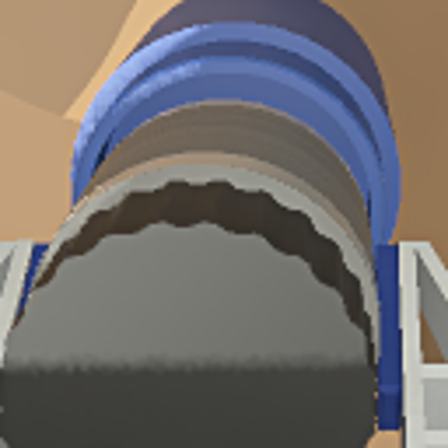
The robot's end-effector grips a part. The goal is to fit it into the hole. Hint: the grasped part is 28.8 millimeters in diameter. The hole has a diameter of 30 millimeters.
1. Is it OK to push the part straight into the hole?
Yes. It's lined up and straight, so slide it straight in.
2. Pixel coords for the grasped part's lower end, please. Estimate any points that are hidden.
(227, 235)
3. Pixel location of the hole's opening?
(230, 212)
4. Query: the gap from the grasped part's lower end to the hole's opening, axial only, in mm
7.0
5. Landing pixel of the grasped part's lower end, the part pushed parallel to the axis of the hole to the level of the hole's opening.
(231, 216)
